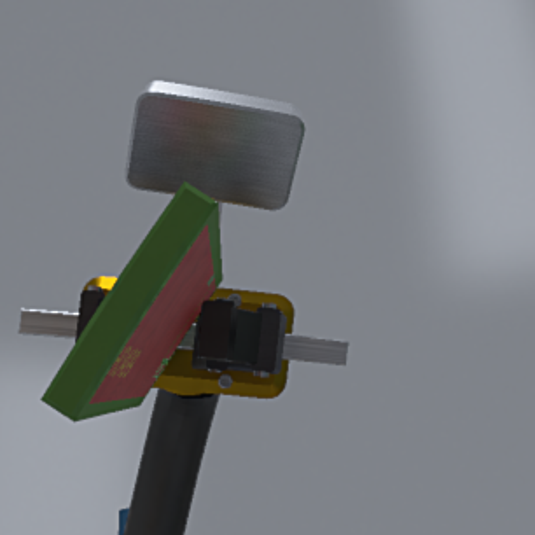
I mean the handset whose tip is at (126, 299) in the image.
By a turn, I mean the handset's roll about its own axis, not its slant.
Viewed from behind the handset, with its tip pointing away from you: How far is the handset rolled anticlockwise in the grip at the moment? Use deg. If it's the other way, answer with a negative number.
+27
